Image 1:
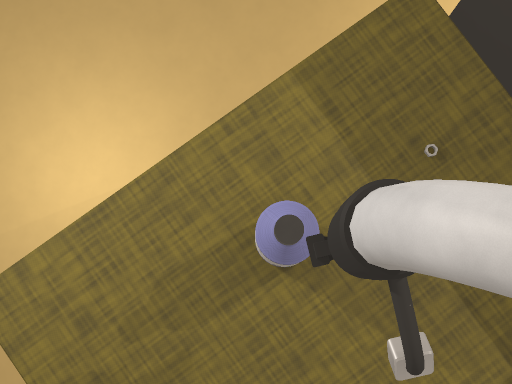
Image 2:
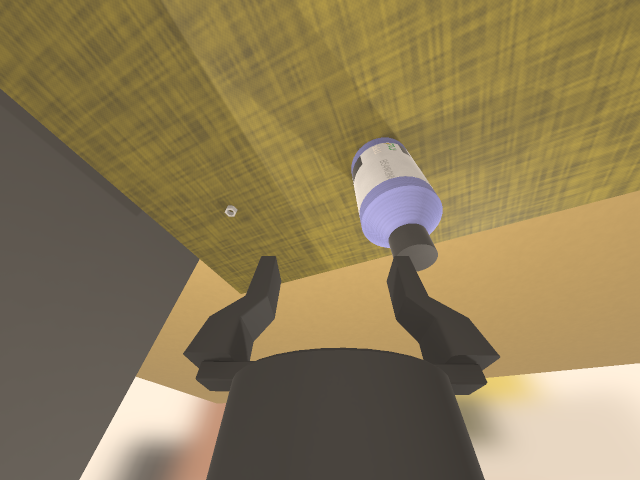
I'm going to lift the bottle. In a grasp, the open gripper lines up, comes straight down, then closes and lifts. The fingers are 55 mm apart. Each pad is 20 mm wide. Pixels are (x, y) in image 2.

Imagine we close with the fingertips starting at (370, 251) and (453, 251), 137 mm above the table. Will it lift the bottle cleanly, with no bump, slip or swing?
Yes.
